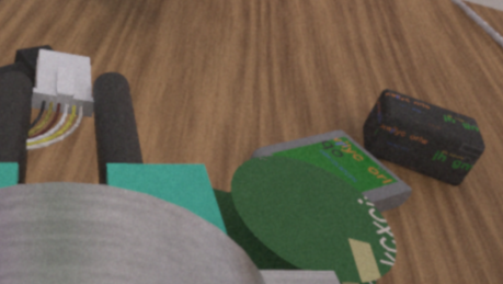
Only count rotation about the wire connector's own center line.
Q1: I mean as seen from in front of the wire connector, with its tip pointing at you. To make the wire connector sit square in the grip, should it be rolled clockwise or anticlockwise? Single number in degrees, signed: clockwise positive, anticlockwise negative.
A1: 11
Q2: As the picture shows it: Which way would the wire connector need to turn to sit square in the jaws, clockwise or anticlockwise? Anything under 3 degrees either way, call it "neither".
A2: anticlockwise
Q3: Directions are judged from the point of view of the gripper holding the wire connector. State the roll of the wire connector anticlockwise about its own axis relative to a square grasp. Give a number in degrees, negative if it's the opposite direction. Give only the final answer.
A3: -11
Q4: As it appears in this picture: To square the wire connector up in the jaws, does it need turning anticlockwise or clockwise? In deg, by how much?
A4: anticlockwise, 11 degrees
